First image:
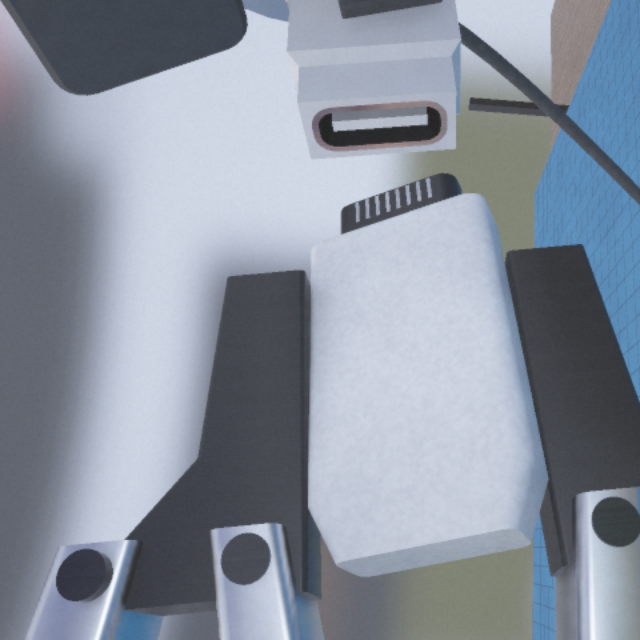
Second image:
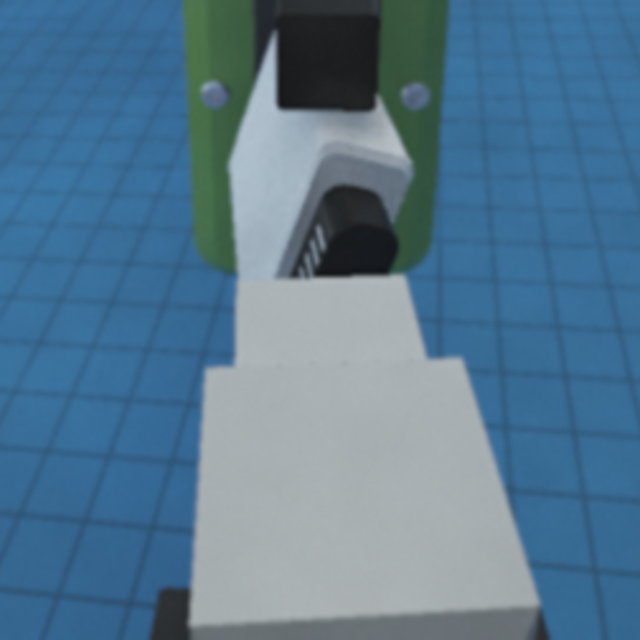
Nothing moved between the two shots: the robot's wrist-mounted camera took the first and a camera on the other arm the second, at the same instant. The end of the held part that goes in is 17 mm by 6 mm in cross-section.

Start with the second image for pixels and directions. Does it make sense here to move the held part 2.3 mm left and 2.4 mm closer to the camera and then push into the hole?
Not yet. Swing the held part's rear end 3.6° right, pivoting on its tip. Turn it 18.8° clockwise, as seen from its rear end. Then make that move, and push it straight in.
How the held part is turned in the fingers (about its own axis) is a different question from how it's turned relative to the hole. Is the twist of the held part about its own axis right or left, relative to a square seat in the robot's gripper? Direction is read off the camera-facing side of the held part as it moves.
Right
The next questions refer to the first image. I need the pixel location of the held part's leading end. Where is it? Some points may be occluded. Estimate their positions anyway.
(400,202)
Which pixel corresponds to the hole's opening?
(380,126)
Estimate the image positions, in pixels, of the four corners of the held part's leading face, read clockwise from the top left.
(334,207), (451,167), (466,197), (354,234)
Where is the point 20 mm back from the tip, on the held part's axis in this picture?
(411,323)
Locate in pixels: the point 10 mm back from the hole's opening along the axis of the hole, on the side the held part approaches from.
(382,178)
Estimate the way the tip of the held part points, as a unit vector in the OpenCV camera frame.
[-0.09, -0.81, 0.58]
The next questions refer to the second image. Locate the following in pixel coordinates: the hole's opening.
(318,407)
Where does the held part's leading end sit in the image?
(338,311)
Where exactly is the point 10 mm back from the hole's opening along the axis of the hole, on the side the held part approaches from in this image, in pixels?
(309,309)
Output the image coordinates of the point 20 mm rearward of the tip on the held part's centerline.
(308,186)
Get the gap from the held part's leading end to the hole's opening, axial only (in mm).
12.2
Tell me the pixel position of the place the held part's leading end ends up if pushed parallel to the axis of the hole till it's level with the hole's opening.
(354,429)
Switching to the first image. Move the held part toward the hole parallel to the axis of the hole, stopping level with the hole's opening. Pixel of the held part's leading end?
(396,139)
